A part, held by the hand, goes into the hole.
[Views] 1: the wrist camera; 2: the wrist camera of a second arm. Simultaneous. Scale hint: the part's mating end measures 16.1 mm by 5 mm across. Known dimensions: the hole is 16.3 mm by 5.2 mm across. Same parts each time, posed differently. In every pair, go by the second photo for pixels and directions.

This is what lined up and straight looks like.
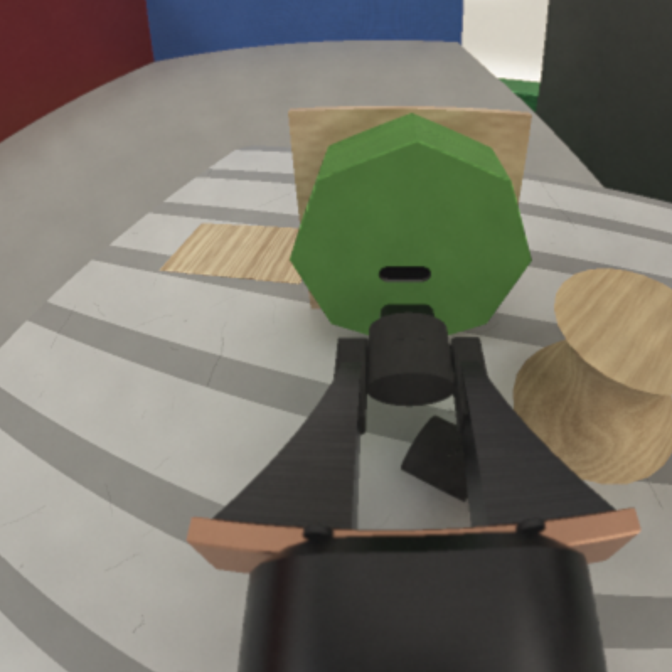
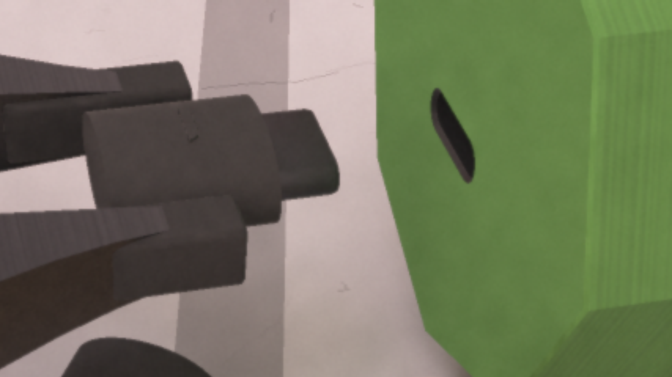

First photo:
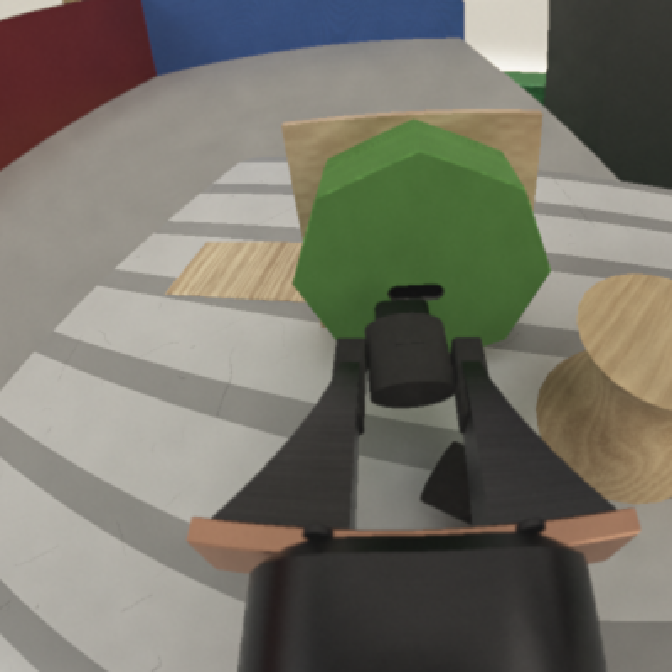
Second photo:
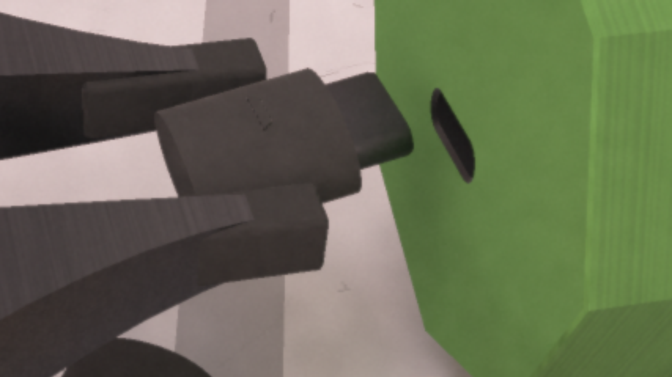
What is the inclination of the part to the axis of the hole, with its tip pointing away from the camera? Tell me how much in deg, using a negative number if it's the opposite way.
-2
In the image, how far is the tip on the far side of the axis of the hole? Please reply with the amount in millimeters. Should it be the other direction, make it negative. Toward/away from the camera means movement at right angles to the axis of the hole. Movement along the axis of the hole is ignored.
3.0
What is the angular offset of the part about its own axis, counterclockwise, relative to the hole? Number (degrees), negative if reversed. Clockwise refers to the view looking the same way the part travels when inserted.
-3

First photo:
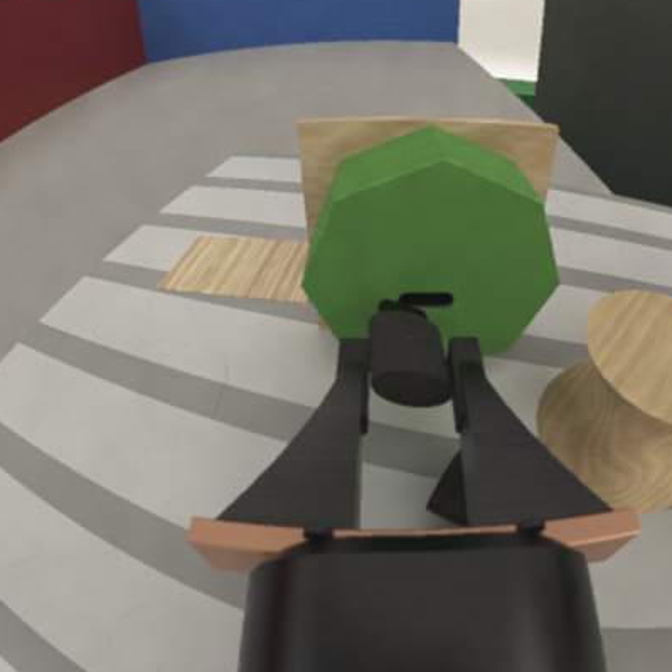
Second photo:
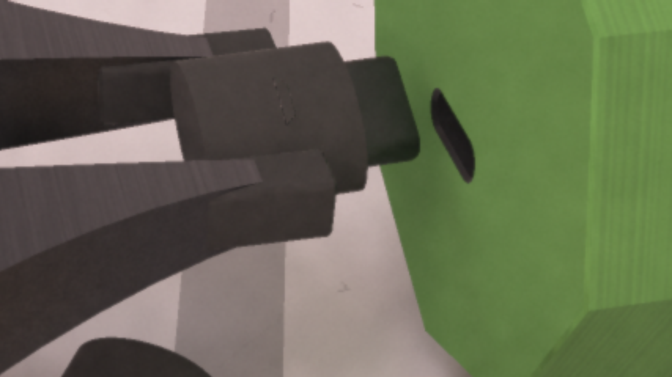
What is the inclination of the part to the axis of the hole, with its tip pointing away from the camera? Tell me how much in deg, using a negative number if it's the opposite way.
2
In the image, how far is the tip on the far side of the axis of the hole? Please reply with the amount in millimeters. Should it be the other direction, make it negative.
6.0
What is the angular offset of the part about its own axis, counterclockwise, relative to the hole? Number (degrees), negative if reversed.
-25

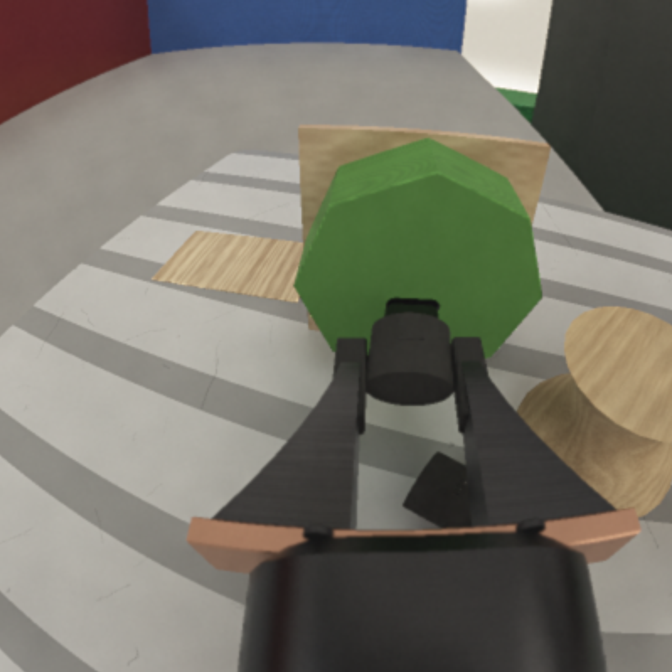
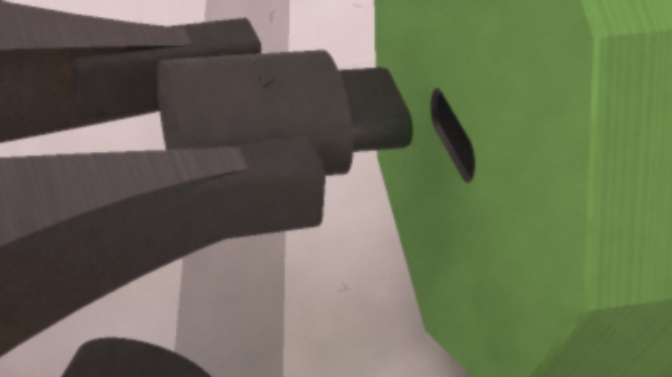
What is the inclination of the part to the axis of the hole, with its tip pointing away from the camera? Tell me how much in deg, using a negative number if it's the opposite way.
-3
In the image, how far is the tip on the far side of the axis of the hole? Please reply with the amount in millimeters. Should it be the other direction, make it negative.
-1.9
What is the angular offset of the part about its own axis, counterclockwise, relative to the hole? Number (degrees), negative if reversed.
3
